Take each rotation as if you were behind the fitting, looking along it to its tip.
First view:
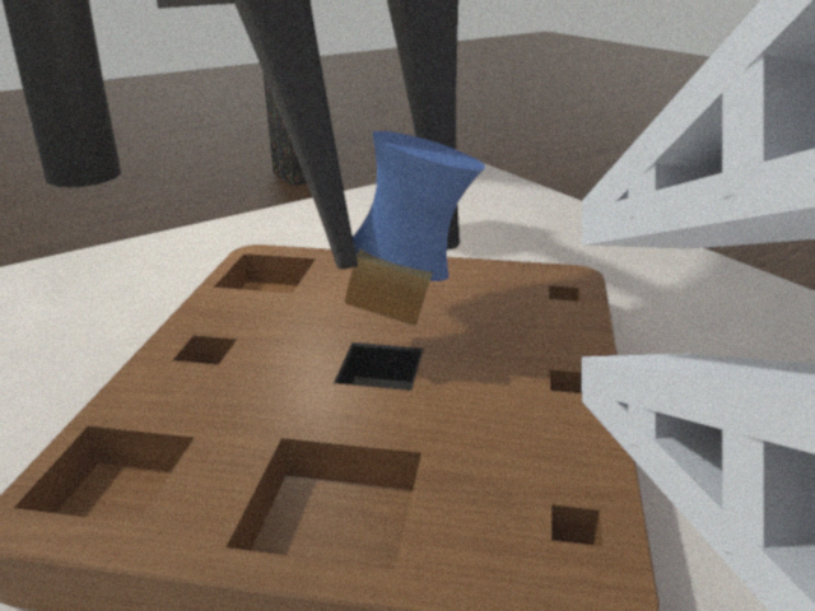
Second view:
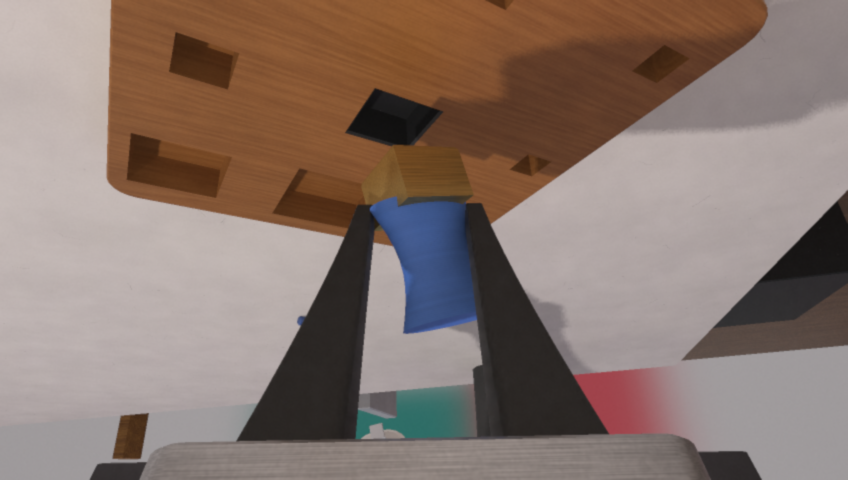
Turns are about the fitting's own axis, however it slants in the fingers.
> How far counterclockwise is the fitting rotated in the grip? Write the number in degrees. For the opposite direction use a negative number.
-30.4

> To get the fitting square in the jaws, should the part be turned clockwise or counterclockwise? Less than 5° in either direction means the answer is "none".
counterclockwise
